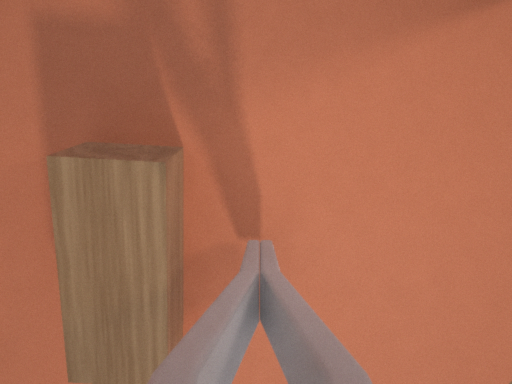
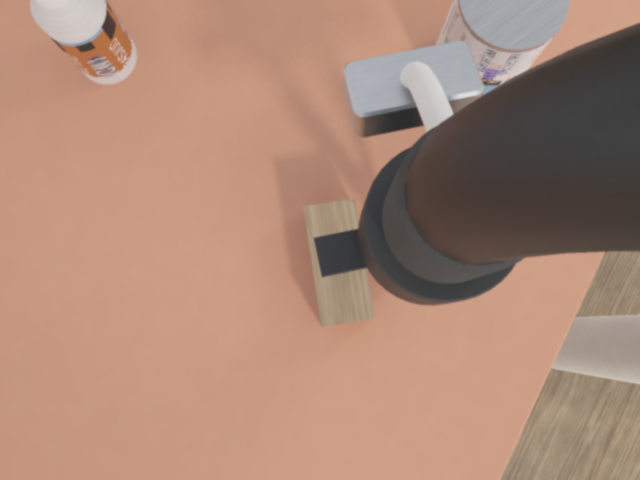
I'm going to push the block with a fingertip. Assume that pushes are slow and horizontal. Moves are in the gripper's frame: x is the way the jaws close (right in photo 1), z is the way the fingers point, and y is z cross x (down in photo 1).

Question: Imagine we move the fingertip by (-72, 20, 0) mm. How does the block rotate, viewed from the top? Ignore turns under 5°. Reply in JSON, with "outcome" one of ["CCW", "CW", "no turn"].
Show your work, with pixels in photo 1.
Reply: The push goes from (259, 264) to (83, 307).
In photo 1, it goes mostly left.
The center of mass is at (126, 262). Projected to the push's height, it's at (130, 258).
The push's line passes below the center of mass.
Pushing left, below the center of mass, turns it clockwise.
Answer: {"outcome": "CW"}
